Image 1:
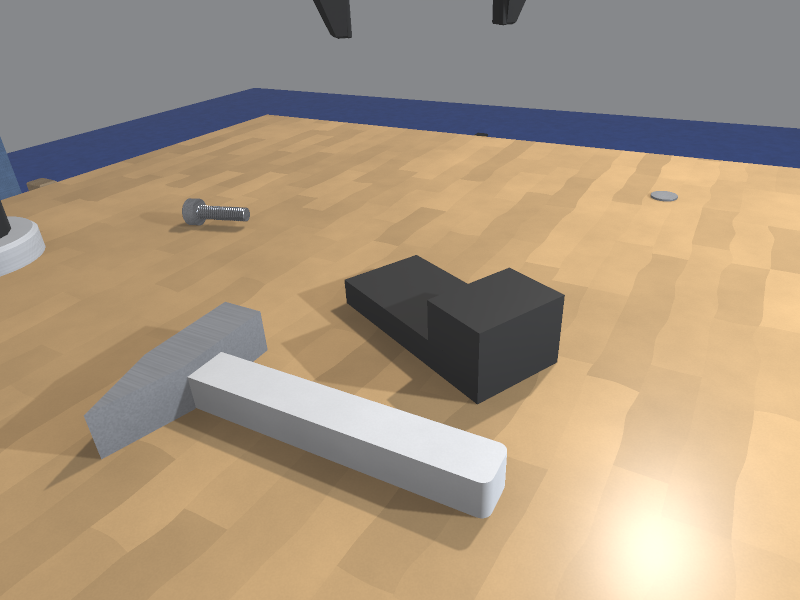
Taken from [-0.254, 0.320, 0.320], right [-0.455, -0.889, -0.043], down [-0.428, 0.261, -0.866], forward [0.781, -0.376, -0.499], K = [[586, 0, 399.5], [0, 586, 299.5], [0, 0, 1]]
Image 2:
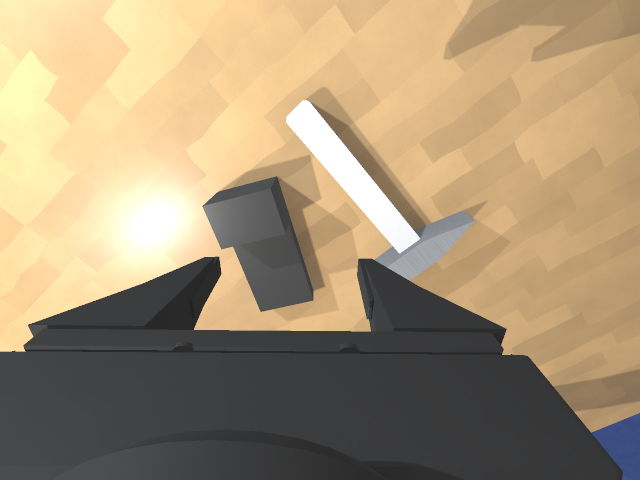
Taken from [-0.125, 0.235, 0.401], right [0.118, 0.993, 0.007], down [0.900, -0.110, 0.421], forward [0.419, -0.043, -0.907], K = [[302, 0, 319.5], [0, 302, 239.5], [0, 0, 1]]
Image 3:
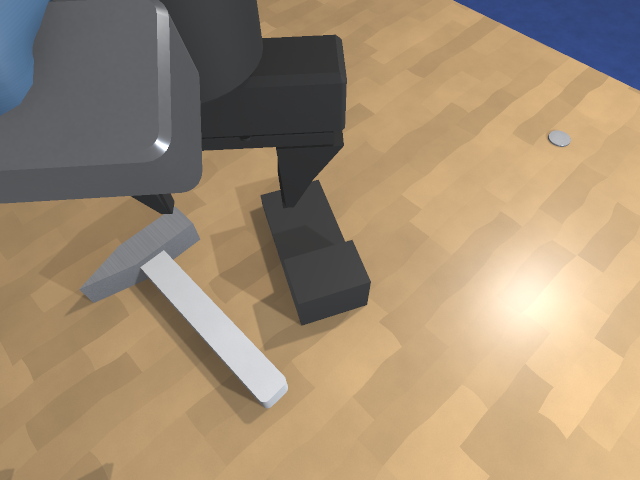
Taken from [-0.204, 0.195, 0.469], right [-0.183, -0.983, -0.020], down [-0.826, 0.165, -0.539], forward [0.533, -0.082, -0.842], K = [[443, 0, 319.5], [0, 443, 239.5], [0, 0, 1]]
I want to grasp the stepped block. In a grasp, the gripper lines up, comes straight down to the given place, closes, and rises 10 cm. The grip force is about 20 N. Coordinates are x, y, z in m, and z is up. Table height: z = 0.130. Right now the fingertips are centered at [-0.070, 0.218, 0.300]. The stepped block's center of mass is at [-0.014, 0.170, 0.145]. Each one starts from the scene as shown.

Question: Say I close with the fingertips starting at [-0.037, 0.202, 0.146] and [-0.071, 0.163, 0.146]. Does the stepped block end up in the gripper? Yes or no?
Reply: No

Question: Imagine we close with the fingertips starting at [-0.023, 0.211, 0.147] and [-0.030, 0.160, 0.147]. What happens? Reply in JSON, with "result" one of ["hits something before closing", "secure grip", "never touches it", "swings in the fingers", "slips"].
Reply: {"result": "hits something before closing"}
